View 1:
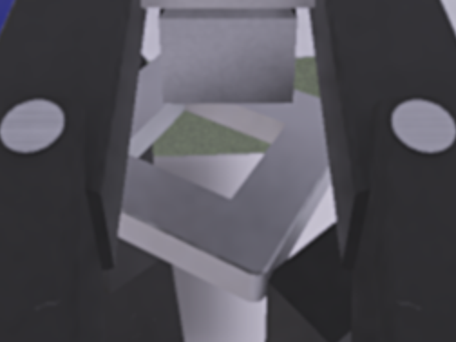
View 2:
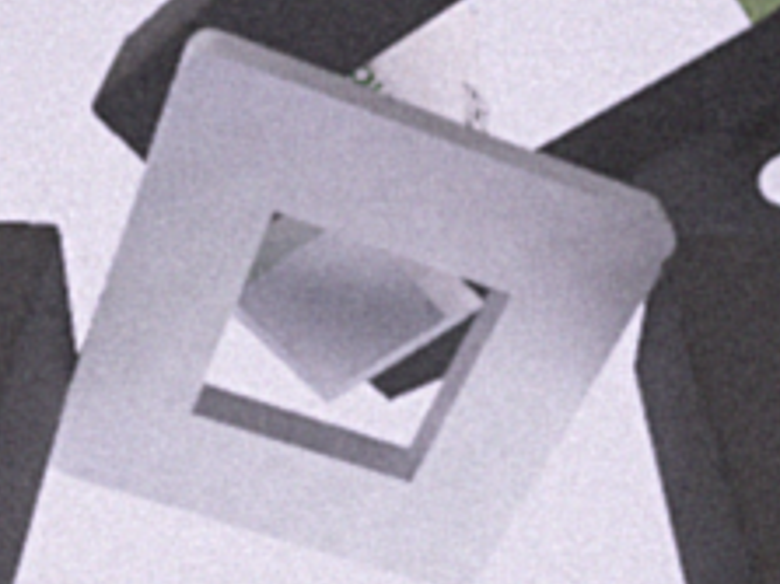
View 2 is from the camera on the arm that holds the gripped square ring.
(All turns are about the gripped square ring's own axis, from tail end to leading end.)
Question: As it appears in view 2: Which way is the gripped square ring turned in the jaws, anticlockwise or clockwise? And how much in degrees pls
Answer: 21° clockwise
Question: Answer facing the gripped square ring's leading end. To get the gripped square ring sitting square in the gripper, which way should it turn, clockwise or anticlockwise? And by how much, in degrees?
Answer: 21° clockwise
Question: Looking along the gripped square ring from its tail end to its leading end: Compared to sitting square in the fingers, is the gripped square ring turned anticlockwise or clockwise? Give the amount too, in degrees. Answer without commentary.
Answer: 21° clockwise
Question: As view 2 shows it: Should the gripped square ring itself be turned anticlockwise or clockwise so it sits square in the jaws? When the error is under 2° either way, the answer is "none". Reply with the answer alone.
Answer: anticlockwise
